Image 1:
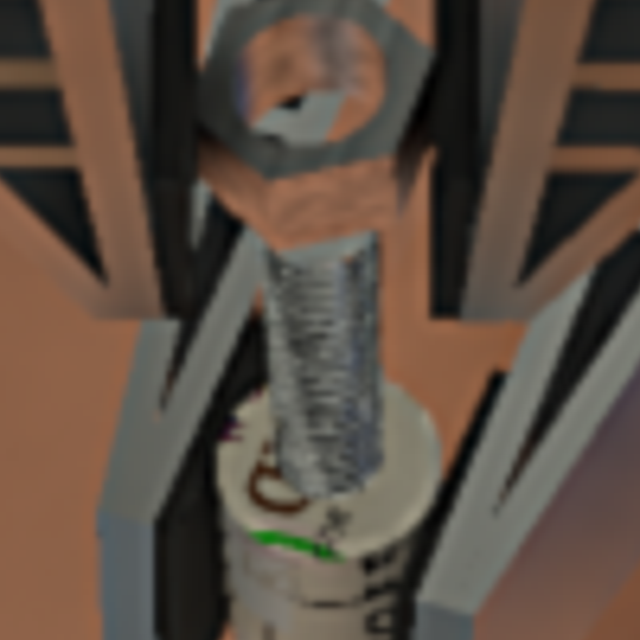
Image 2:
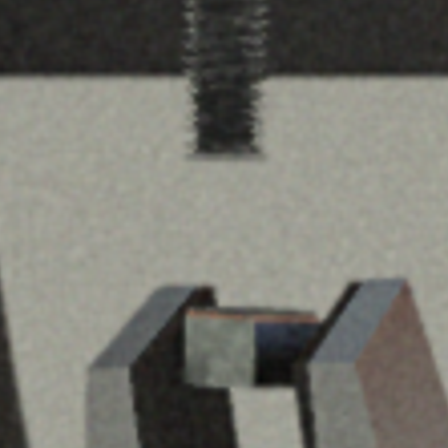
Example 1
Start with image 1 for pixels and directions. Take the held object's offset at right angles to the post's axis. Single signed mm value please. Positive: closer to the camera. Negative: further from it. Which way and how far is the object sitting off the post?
5
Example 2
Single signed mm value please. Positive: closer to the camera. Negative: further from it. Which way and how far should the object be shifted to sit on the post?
-5
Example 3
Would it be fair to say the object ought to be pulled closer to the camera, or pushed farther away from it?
pushed
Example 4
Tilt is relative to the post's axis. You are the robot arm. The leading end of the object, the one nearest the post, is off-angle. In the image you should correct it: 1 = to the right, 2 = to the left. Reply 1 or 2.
2
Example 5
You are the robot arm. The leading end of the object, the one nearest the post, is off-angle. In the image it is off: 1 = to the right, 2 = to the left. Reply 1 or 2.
1
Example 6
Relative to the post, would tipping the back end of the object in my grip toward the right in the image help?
Yes
